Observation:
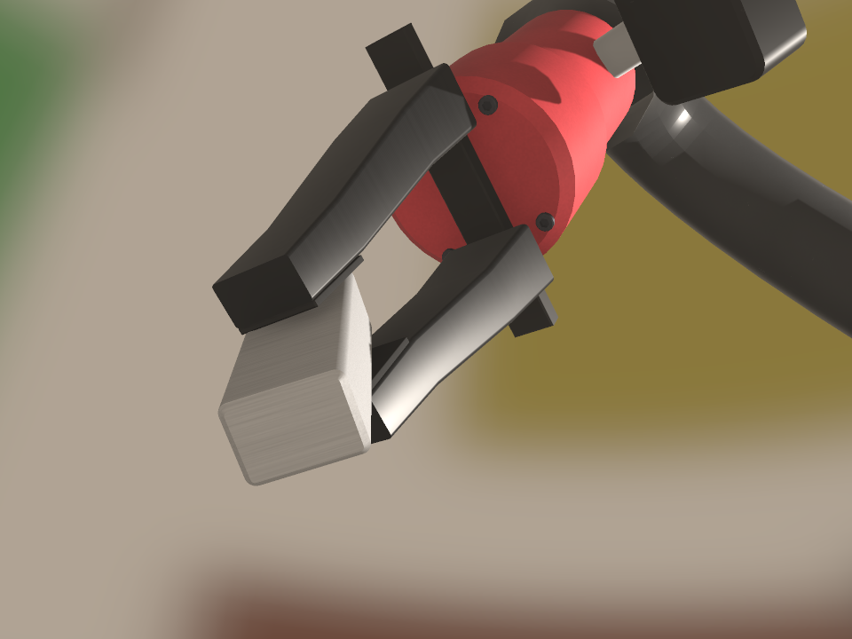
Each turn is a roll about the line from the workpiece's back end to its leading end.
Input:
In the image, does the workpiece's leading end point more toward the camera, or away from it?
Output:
toward

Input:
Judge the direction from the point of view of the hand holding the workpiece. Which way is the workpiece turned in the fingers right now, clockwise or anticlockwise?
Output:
anticlockwise

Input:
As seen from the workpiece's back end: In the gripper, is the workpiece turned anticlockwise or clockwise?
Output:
anticlockwise

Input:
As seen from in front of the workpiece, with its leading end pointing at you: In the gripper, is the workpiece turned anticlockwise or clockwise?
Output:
clockwise
